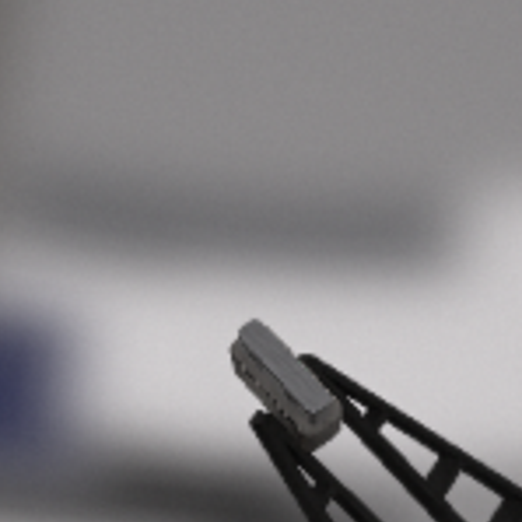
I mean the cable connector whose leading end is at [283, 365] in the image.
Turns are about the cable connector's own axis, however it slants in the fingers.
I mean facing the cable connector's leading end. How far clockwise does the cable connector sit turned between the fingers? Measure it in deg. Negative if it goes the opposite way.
16
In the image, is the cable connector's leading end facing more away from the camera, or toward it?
Toward
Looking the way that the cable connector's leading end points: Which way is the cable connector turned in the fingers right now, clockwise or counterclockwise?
Counterclockwise
